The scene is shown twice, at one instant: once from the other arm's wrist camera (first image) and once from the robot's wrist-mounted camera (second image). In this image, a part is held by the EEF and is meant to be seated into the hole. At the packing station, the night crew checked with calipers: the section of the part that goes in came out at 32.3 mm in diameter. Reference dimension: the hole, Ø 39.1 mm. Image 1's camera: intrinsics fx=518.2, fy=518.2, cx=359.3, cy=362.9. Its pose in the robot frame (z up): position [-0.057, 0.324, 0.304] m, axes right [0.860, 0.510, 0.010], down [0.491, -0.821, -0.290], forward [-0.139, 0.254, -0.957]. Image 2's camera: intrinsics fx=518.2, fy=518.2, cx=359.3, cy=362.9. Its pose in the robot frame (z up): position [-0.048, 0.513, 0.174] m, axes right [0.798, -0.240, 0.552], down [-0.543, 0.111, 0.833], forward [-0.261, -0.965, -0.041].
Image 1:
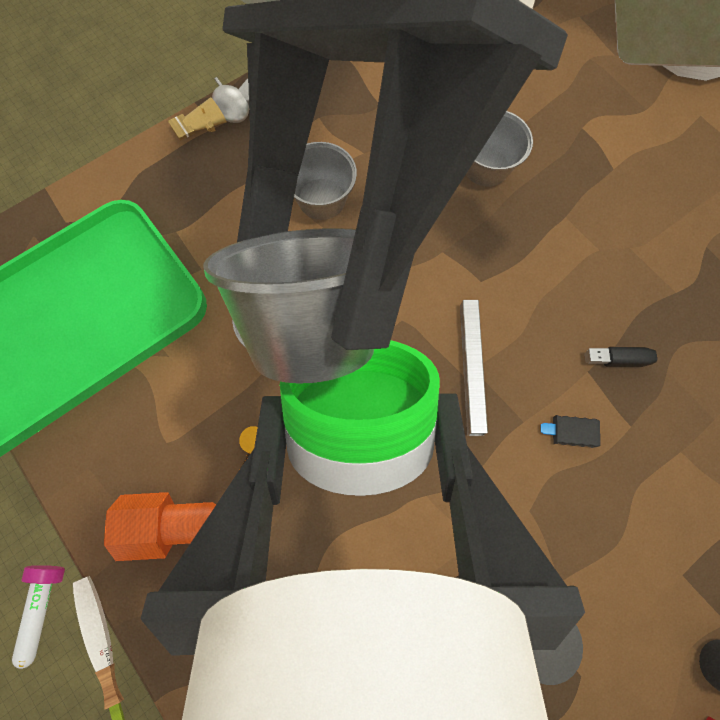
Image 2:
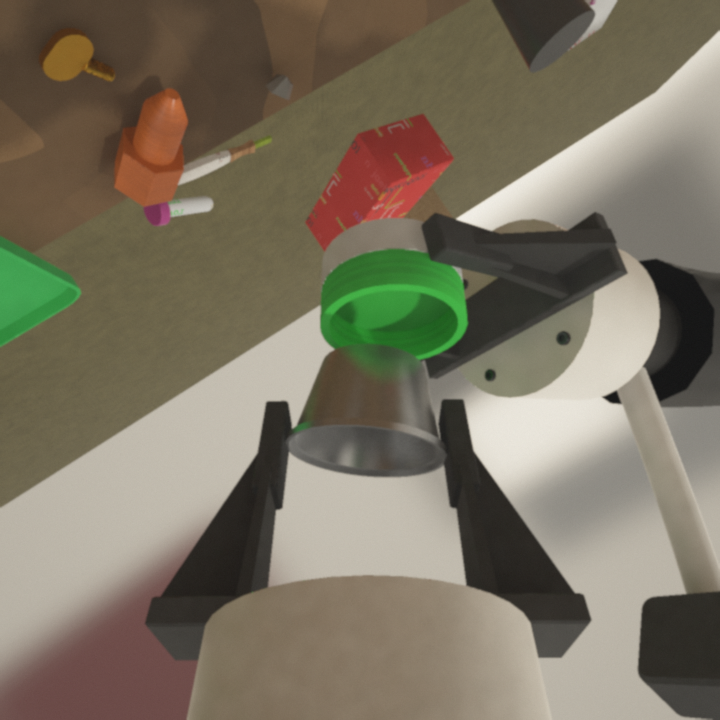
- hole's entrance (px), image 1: (359, 376)
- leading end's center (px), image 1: (314, 352)
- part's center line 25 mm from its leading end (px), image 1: (302, 262)
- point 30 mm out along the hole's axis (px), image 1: (358, 275)
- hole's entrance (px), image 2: (393, 328)
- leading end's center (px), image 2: (373, 369)
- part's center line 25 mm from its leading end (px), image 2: (366, 445)
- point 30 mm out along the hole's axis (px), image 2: (397, 420)
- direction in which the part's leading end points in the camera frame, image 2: [0.09, -0.88, 0.46]
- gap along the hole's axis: 8.5 mm
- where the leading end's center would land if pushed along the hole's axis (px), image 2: (373, 346)
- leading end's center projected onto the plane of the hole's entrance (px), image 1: (315, 379)
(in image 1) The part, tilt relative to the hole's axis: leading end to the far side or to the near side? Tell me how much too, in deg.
near side, 5°
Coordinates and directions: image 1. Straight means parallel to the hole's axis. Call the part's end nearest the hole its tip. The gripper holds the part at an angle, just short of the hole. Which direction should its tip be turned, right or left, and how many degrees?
Left, 3 degrees
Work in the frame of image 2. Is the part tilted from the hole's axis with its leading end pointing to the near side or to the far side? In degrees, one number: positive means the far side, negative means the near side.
0
